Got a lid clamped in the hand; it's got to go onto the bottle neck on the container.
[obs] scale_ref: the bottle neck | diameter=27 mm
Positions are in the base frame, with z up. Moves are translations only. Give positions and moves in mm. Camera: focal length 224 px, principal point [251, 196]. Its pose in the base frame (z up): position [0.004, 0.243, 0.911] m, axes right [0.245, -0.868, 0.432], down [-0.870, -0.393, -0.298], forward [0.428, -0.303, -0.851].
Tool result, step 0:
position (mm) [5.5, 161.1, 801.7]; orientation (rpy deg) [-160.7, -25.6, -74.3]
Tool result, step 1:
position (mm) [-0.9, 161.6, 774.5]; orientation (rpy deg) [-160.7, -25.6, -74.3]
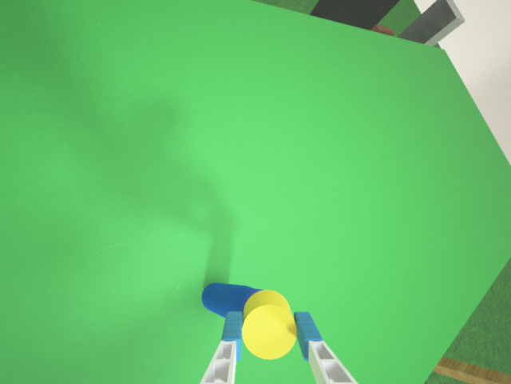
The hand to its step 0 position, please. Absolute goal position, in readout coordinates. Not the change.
[5.5, 161.1, 801.7]
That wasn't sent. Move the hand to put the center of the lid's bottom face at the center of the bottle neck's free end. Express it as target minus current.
[1.1, -1.6, -15.6]
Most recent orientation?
[-160.7, -25.6, -74.3]
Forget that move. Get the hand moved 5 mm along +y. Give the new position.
[-0.9, 166.6, 774.5]
